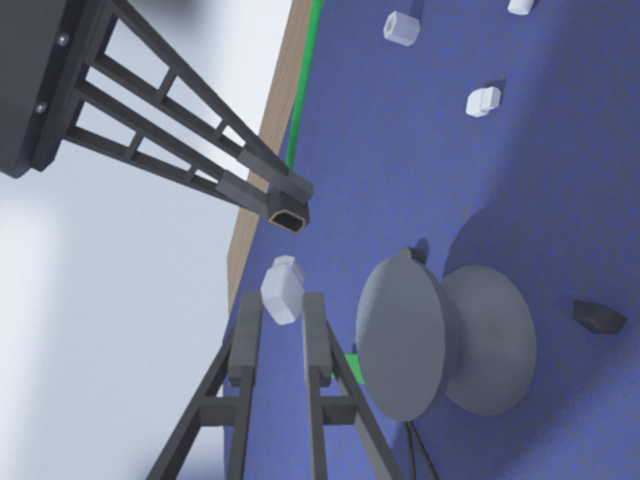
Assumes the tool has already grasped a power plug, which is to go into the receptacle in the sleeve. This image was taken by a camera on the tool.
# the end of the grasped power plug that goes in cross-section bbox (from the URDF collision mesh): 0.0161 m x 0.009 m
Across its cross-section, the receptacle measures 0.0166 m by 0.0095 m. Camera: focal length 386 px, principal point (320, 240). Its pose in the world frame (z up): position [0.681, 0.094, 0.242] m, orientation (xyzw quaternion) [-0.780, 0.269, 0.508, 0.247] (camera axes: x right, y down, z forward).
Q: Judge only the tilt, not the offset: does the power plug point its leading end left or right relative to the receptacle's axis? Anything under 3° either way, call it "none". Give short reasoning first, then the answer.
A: Leading end at (291, 268)
20 mm back along its center line: (282, 297)
If it were straight, that would be at (293, 303)
The difference has a component of 10.5 px left
At about 2.3 px/mm, that's 10.5 / 2.3 = 4.6 mm
Its rear end leans asin(4.6 / 20) = 13° that way, so its leading end points right
Answer: right
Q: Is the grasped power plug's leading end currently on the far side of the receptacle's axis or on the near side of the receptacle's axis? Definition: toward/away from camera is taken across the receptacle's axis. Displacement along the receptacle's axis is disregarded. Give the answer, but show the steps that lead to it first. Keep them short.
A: Leading end at (291, 268), receptacle at (289, 221)
Gap along the axis ≈ 30.1 mm
Pushed straight in, it lands at (288, 224)
Its miss has a component of 2.9 px to the far side
Scale that way ≈ 1.37 px/mm
Offset = 2.9 / 1.37 = 2.1 mm
Answer: far side
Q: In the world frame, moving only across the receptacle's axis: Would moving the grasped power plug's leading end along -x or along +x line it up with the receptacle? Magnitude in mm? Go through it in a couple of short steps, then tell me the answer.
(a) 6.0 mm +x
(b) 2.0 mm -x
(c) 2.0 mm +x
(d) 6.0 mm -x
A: Move right ≈ 0.1 mm, along [0.33, -0.07, -0.94]
Move to the far side ≈ -2.1 mm, along [-0.94, -0.02, -0.33]
x: 0.1 × 0.33 + -2.1 × -0.94 = 2.0 mm
Answer: c
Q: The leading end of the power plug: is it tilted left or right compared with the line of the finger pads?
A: right
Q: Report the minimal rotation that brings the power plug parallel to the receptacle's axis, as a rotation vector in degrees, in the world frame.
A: [16, 0, -6]
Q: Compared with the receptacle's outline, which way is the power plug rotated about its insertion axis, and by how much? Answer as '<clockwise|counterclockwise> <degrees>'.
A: clockwise 26
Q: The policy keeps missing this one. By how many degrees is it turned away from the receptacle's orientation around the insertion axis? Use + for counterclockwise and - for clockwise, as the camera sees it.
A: -26°
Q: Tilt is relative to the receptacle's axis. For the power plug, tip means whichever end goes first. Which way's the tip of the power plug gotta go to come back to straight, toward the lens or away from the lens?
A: Toward
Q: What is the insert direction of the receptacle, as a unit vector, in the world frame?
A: [0.00, 1.00, -0.07]
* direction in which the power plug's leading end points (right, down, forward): [0.13, -0.58, 0.81]
